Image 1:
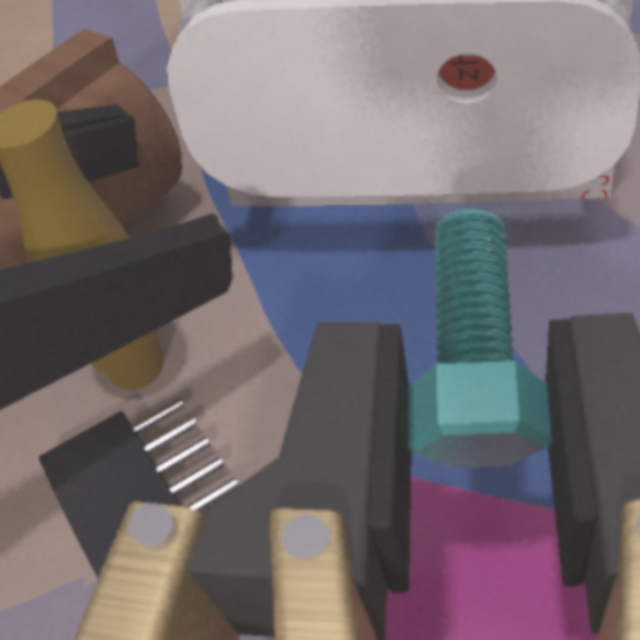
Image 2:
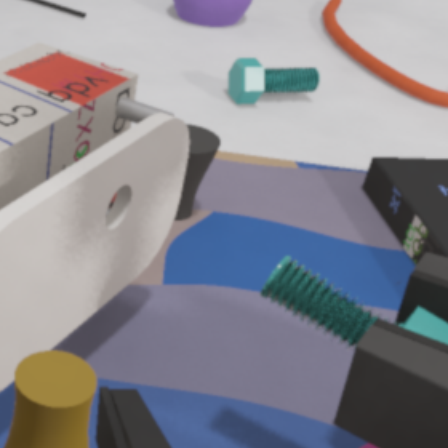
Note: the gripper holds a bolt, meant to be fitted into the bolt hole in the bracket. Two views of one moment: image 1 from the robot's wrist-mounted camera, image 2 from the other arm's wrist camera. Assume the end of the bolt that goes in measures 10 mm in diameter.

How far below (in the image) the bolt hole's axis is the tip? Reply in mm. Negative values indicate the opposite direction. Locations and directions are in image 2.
1
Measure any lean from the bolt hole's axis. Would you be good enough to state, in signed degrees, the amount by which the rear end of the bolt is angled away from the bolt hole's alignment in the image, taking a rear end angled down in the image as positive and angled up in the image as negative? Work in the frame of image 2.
+9°
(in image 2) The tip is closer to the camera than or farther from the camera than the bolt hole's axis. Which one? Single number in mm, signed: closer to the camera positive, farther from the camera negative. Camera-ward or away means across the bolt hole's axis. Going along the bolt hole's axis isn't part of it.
0
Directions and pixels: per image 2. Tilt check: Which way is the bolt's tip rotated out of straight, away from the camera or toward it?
The tip is rotated 7° toward the camera.
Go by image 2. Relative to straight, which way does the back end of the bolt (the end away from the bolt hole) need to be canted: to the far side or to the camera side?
Camera side
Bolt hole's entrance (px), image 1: [466, 78]
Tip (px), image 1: [469, 227]
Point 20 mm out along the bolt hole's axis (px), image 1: [468, 152]
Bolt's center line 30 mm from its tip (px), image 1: [478, 432]
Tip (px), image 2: [273, 275]
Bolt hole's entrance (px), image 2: [118, 207]
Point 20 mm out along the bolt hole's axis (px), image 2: [201, 241]
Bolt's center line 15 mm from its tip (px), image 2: [343, 318]
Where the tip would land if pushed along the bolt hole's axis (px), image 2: [117, 209]
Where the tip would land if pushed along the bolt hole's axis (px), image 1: [466, 81]
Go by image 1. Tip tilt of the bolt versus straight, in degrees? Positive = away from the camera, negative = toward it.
-12°
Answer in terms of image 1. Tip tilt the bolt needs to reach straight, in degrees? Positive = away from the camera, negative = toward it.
+12°
